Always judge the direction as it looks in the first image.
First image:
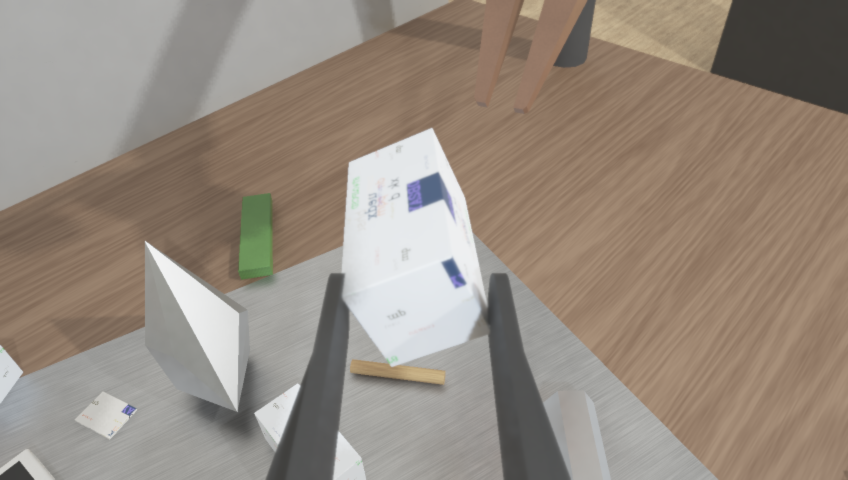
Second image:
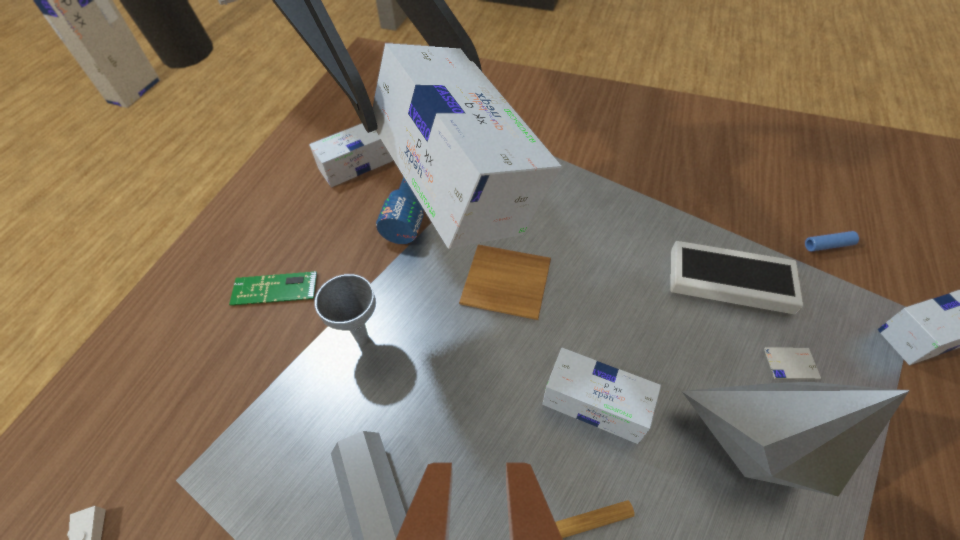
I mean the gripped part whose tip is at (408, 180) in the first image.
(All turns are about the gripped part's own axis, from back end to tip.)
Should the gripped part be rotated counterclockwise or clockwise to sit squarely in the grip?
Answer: clockwise
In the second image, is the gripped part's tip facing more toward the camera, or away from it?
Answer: toward
